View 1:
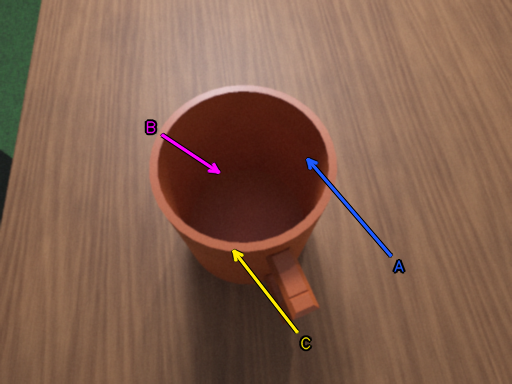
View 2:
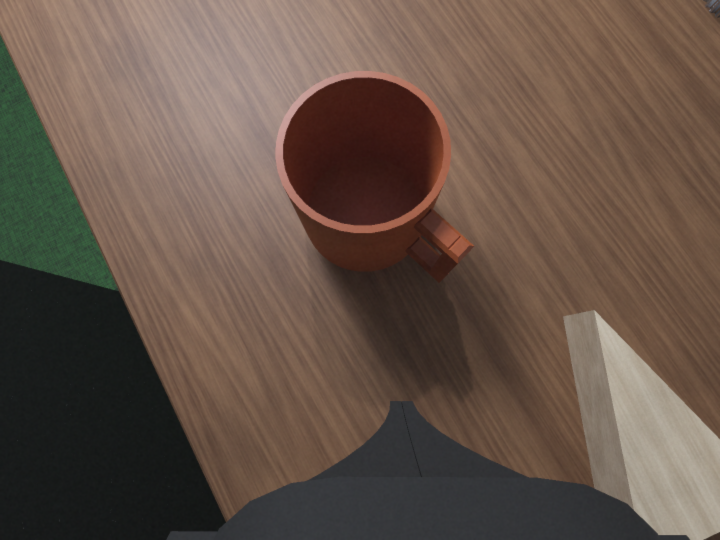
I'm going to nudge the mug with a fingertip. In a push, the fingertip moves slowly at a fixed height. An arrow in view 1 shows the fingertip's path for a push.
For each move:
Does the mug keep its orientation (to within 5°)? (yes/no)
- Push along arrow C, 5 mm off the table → no
